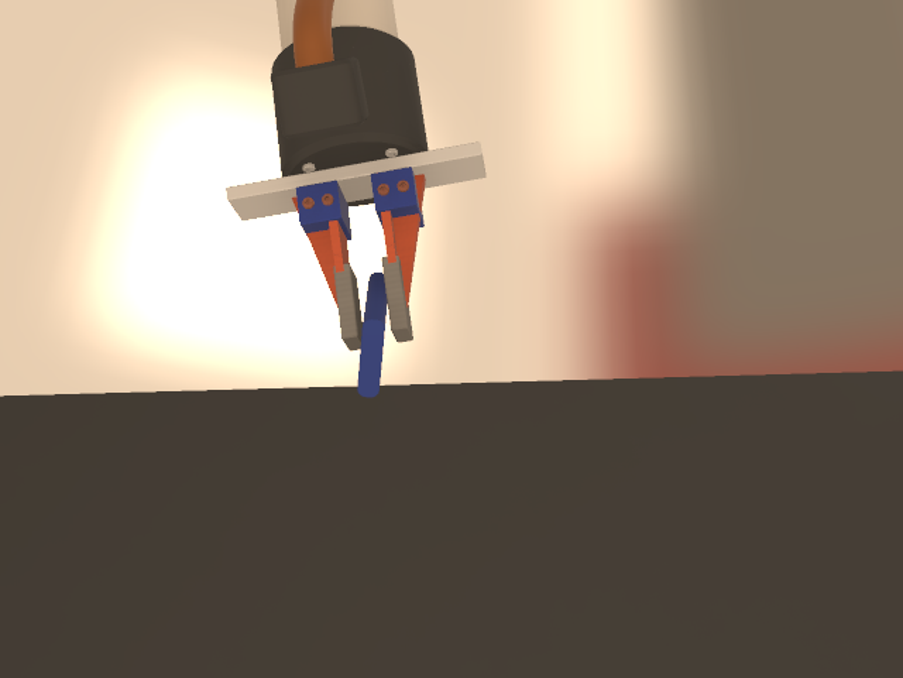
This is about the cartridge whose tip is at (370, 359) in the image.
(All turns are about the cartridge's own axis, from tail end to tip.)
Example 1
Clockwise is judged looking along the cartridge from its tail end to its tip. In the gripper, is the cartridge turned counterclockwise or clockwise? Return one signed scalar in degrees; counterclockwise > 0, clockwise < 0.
16
